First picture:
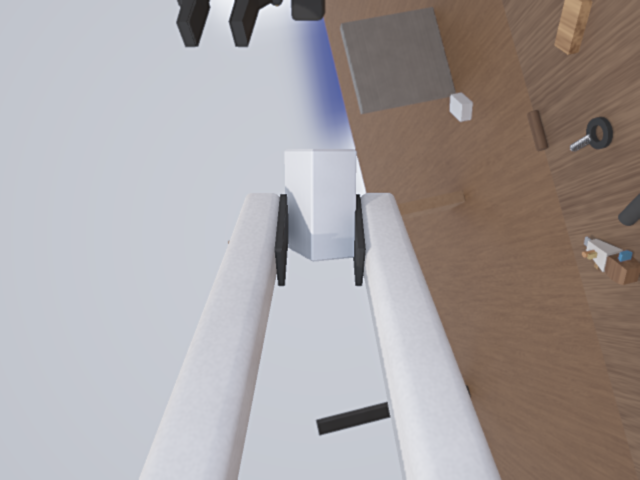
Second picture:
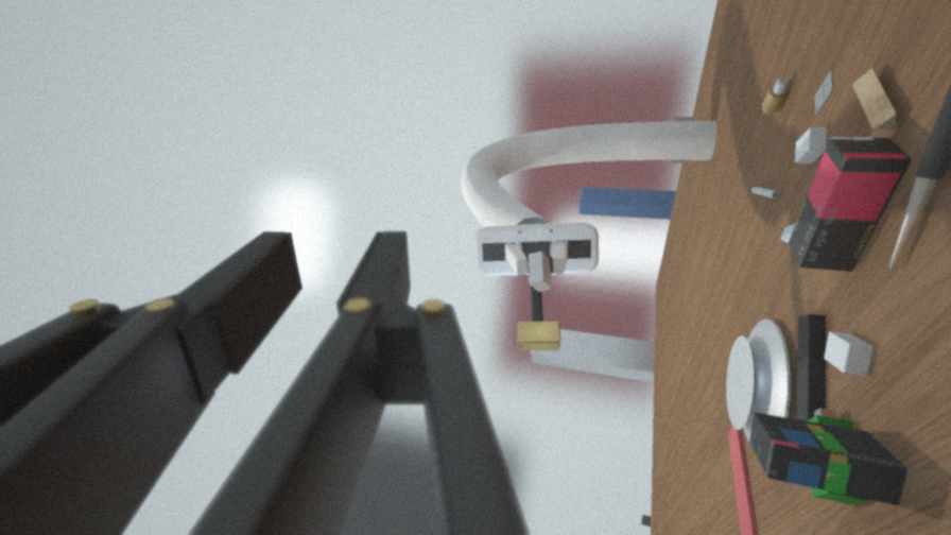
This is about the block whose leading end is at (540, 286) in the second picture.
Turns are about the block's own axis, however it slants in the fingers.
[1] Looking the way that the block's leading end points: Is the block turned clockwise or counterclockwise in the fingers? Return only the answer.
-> Clockwise
